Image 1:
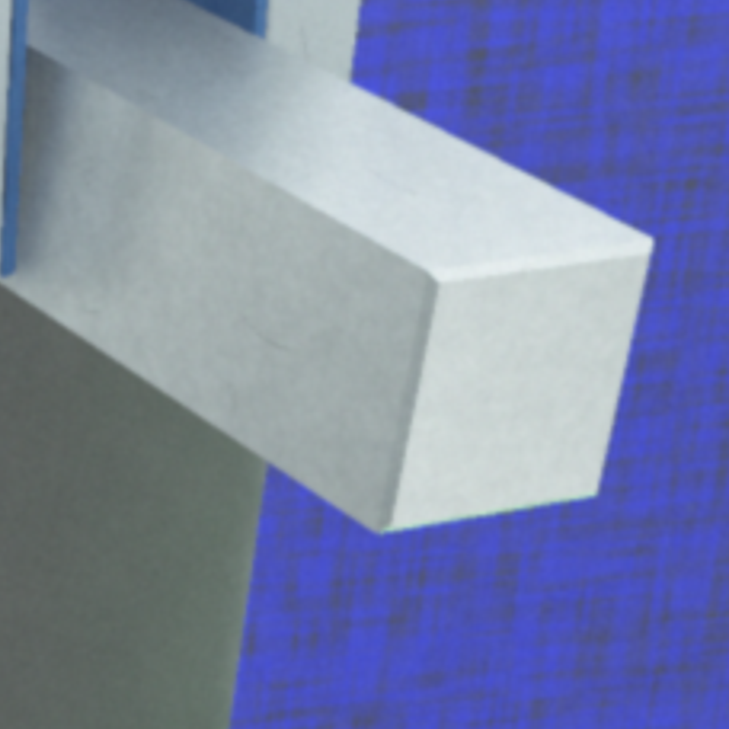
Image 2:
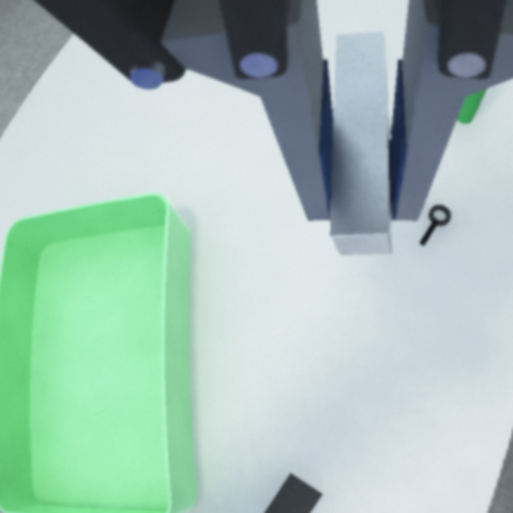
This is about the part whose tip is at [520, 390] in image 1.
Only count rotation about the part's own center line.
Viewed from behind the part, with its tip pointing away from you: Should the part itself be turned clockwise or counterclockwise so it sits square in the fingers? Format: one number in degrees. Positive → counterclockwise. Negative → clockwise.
-6

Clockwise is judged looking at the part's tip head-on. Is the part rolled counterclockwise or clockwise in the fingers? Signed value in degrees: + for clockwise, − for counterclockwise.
6

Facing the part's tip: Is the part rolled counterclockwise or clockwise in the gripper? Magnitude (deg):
clockwise, 6 deg
